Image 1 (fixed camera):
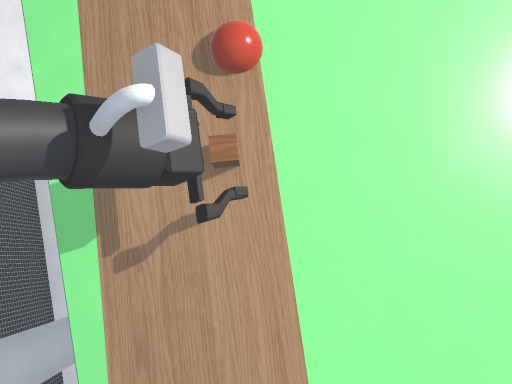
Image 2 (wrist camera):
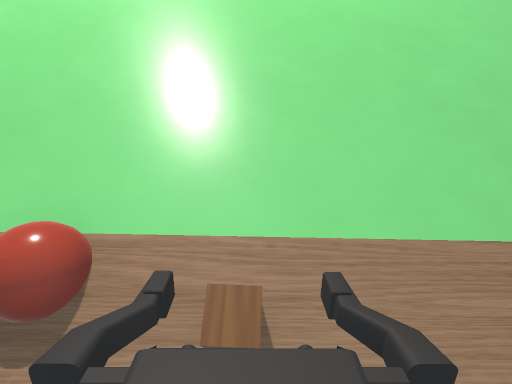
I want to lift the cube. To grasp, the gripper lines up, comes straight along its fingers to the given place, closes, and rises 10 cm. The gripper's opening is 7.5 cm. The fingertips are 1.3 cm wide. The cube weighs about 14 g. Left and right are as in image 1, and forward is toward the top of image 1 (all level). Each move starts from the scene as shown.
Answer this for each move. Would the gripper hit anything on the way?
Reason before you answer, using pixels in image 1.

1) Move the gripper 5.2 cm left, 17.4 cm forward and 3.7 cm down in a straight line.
Path of the gripper's tip: (237, 152) to (196, 16)
Height above the table: 3.2 cm to -0.4 cm
After 3.1 cm, a finger hits the cube at (236, 160).
Answer: Yes.

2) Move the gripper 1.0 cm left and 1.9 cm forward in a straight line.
Path of the gripper's tip: (237, 152) to (228, 133)
Height above the table: 3.2 cm to 3.2 cm
Nothing is in the way.
Answer: No.
